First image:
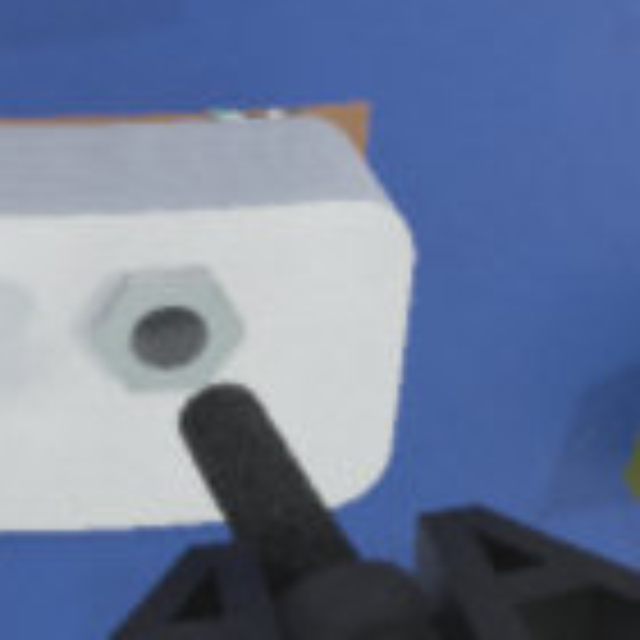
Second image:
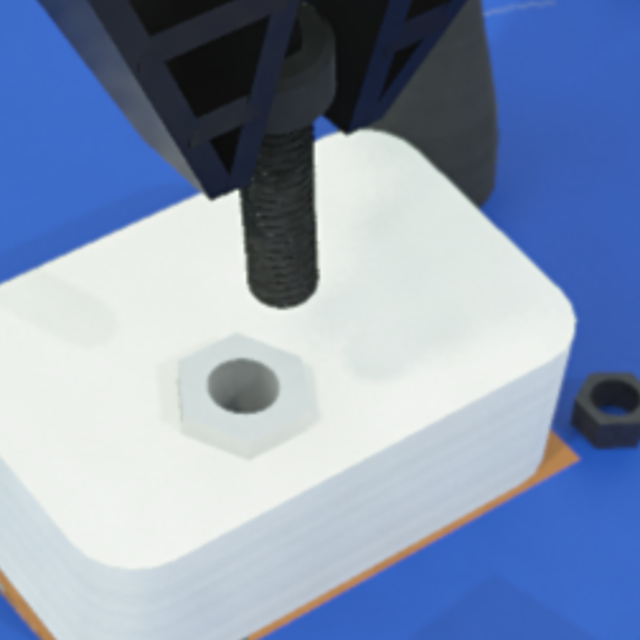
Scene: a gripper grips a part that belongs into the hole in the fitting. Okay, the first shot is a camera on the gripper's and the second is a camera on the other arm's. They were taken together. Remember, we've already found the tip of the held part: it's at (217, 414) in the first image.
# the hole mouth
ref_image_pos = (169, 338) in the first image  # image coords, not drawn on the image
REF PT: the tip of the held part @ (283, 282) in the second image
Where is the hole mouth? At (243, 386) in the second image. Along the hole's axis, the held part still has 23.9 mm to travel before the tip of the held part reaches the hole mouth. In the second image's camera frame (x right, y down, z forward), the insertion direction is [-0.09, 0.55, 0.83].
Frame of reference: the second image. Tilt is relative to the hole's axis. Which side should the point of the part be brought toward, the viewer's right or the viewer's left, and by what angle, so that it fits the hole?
The viewer's left, 5.6°
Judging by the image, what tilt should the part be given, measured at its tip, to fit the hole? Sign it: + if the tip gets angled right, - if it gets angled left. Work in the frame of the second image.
-5.6°
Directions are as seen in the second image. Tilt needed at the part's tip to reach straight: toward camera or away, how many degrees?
Toward, 5.7°
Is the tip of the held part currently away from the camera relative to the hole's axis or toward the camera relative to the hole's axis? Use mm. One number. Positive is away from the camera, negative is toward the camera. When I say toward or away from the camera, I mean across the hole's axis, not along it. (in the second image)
-5.9
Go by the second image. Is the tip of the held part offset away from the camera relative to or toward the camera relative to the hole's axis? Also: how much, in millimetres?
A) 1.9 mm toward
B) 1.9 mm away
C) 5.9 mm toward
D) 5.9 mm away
C
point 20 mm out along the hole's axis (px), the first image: (197, 445)
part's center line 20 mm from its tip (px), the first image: (294, 545)
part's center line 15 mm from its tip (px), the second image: (277, 187)
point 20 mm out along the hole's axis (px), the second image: (252, 264)
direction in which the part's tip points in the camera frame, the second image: [0.01, 0.47, 0.88]
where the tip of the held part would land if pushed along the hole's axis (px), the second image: (270, 427)
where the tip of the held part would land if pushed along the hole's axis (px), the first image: (180, 286)
